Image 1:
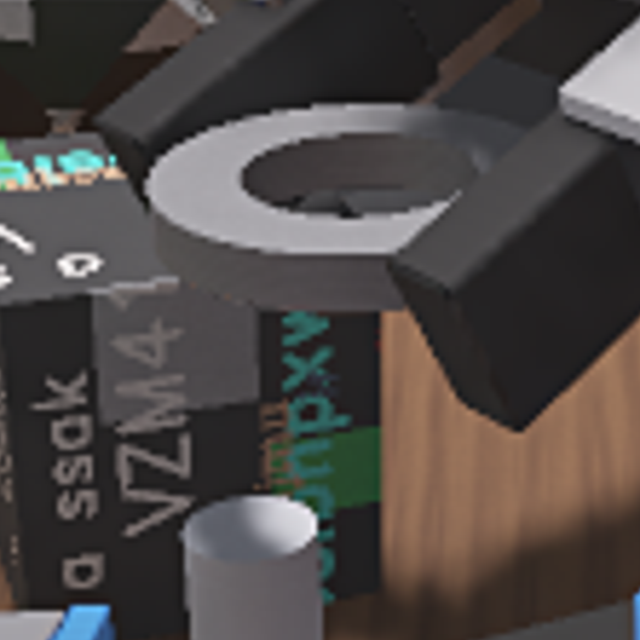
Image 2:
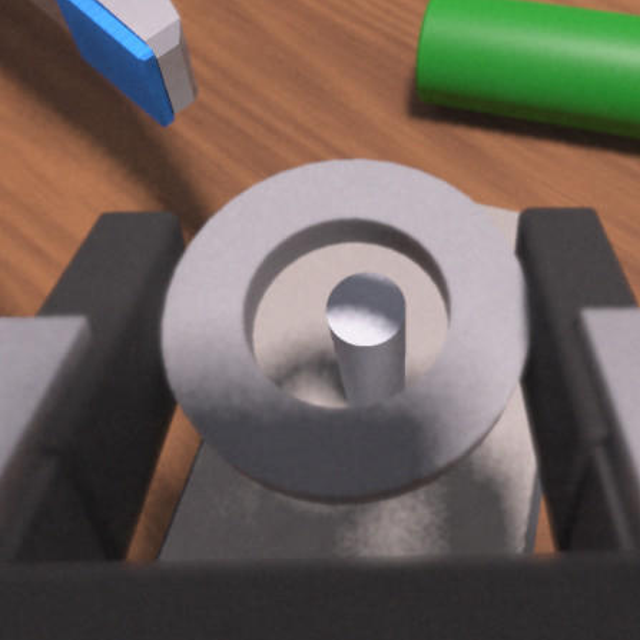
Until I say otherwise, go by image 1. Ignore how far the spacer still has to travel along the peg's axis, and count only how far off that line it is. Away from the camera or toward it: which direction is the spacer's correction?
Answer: Toward the camera.
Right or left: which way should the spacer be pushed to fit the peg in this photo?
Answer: It should be pushed to the left.
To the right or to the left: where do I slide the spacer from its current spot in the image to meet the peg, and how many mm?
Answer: To the left, 10 mm
